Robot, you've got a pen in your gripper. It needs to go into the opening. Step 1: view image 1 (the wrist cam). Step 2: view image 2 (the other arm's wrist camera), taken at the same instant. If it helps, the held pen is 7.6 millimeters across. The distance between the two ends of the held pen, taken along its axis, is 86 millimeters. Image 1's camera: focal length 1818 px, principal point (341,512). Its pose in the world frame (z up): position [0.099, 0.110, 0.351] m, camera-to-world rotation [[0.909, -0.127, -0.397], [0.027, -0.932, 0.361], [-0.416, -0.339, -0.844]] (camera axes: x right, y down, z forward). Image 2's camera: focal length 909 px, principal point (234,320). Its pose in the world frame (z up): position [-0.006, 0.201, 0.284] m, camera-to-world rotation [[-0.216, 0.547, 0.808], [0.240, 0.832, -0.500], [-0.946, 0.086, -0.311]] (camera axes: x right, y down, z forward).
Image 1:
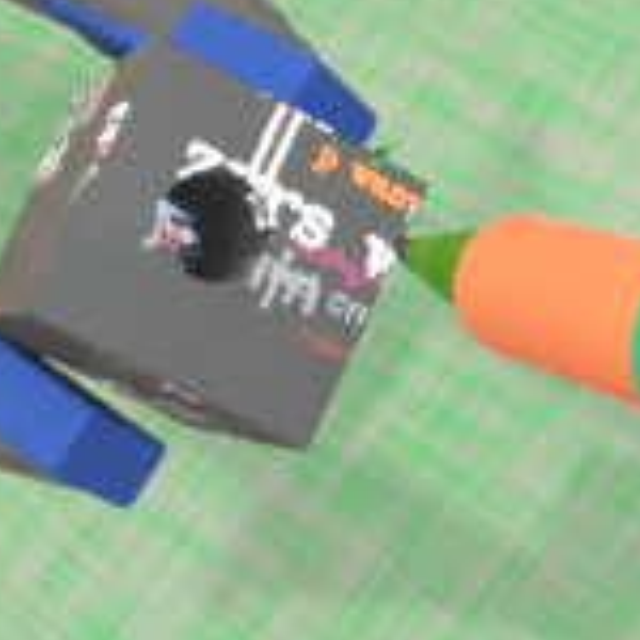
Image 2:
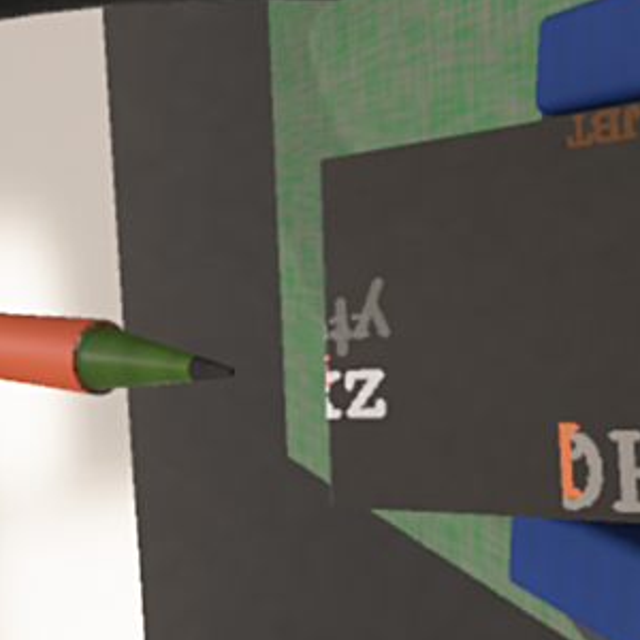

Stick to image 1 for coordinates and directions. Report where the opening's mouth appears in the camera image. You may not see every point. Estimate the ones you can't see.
(216,225)

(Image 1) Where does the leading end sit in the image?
(395,247)

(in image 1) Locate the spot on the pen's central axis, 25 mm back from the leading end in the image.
(592,306)

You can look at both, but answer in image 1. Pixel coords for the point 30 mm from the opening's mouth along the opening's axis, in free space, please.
(354,190)

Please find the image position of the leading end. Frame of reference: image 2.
(232,372)

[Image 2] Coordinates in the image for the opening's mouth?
(383,348)

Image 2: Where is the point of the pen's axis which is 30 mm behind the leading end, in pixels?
(19,348)

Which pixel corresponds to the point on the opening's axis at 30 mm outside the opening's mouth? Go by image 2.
(64,365)

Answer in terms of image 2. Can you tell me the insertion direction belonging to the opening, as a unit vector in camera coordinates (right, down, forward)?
[0.84, -0.07, -0.53]

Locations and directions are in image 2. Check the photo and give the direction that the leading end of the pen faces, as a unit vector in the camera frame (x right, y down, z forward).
[0.77, 0.05, -0.64]

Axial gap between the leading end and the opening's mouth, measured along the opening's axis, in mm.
17.2 mm

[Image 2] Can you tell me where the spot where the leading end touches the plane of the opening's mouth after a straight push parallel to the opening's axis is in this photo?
(422,364)

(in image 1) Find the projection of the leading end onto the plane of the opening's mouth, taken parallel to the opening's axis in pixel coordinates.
(312,260)

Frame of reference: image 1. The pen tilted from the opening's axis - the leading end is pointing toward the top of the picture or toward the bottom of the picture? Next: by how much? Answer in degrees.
up, 10 degrees

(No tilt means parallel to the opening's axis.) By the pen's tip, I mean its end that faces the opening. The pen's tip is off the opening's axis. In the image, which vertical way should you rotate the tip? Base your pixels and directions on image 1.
Down

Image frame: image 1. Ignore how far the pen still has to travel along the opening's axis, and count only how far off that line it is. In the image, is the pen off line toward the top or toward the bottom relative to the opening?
Toward the bottom

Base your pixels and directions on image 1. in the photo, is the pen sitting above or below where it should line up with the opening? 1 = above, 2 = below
2

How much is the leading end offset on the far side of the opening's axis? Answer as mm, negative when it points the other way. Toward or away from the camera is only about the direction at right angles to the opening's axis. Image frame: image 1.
6.4

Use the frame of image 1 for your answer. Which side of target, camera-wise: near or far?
Far.

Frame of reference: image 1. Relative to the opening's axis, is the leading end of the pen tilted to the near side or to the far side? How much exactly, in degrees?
near side, 1 degree

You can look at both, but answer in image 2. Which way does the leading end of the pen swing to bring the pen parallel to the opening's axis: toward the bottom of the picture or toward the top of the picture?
up
